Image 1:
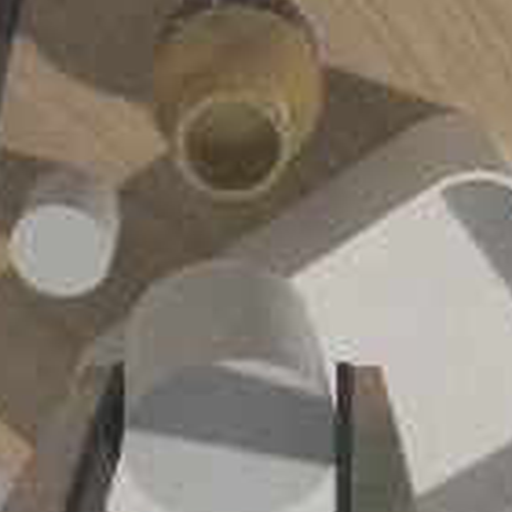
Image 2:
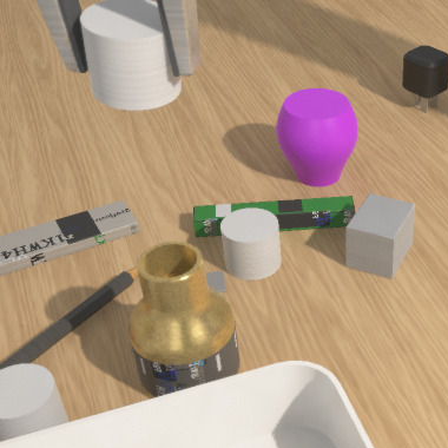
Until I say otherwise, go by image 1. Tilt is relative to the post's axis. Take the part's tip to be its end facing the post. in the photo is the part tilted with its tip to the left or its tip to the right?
left
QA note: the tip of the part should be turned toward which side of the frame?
Right
